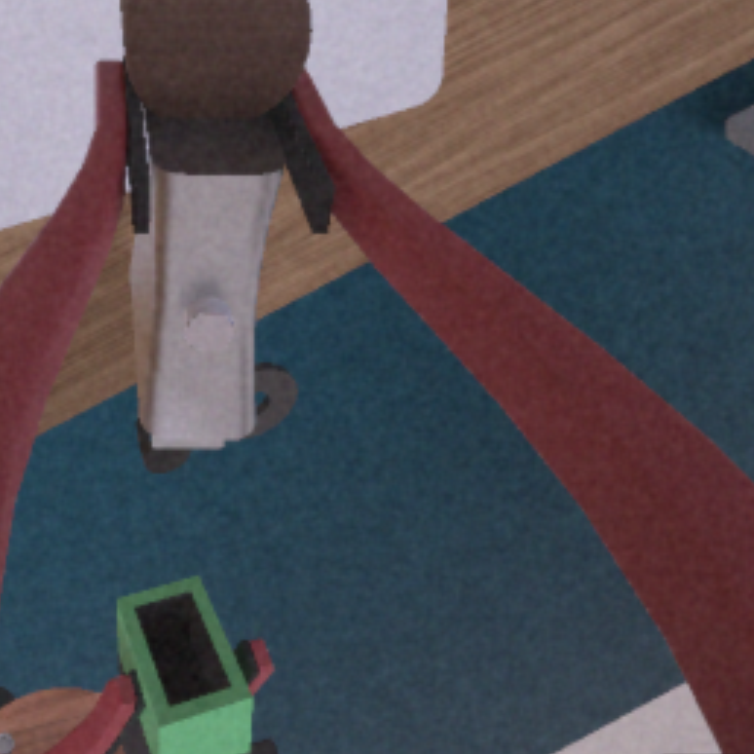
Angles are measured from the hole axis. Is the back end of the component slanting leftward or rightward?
It slants rightward.

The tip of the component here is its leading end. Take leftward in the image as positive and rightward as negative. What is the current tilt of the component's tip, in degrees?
3°

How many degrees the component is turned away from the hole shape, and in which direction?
16° clockwise

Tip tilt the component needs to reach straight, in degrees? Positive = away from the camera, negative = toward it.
-3°

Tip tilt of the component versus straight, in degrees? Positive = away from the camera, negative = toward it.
+3°
